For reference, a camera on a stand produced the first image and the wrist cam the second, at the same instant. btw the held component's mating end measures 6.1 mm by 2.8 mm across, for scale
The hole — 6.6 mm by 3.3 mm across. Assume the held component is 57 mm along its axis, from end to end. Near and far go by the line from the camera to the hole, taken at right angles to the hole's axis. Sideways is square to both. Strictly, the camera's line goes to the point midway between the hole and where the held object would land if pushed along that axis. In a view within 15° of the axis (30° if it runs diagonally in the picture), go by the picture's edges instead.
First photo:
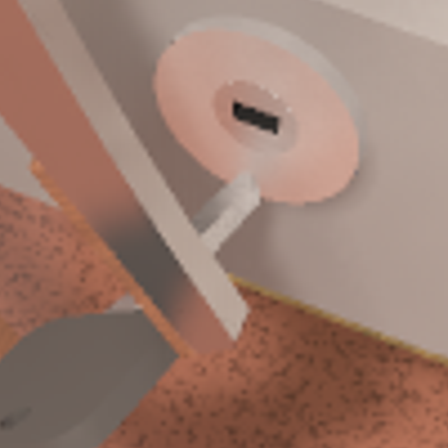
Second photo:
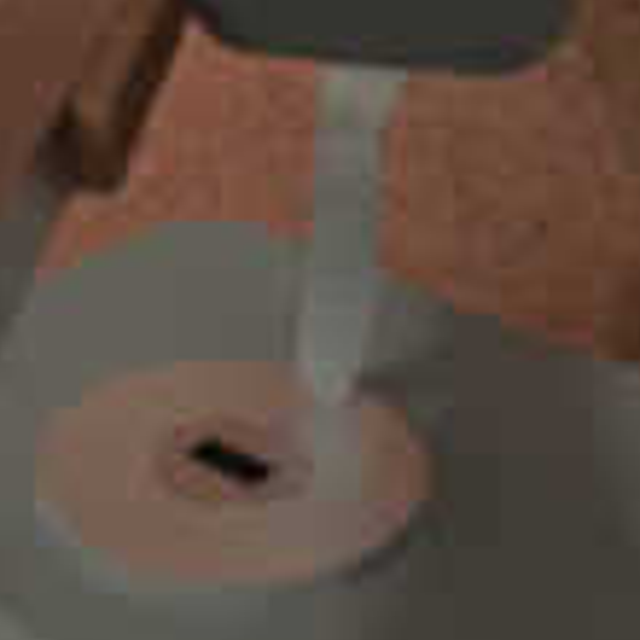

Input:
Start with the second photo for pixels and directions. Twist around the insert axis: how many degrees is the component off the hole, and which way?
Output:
35.9°, counterclockwise
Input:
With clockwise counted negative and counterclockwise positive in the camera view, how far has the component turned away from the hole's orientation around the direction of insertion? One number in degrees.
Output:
+35.9°
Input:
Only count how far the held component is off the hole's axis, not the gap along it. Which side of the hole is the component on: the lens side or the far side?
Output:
the far side
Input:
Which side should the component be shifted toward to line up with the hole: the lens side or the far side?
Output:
the lens side
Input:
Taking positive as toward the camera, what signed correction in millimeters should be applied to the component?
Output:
+9 mm
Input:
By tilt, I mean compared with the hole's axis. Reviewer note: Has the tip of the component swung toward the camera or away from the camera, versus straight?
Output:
The tip has swung 6.5° away from the camera.
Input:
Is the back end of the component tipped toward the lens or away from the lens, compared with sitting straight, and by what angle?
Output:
Toward the lens, 6.5°
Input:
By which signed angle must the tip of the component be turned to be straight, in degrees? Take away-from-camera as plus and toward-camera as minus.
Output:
-6.5°
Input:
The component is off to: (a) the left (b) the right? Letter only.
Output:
b
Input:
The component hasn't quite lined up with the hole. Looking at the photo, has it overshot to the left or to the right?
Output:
It has overshot to the right.
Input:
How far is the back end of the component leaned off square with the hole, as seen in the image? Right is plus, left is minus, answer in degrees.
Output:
3.0°
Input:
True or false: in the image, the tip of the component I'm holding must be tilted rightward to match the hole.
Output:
True
